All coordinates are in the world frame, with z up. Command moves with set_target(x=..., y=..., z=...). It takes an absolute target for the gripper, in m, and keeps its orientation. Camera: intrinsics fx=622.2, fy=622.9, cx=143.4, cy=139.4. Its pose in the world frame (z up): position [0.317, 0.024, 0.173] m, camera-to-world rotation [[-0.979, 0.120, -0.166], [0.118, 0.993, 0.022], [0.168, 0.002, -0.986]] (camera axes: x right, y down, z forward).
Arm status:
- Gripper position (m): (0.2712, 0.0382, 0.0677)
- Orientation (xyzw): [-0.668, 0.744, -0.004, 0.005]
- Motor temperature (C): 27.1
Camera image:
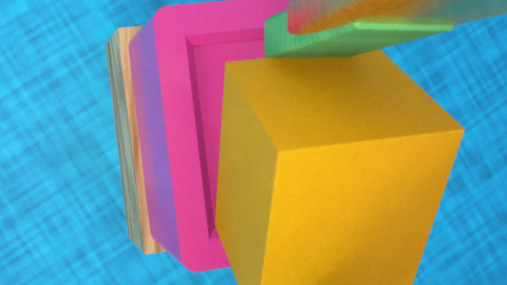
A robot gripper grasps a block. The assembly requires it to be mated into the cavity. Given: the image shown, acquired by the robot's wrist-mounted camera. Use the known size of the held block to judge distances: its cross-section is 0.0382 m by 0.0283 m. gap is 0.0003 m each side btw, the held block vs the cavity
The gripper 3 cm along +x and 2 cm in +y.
set_target(x=0.3012, y=0.0582, z=0.0677)
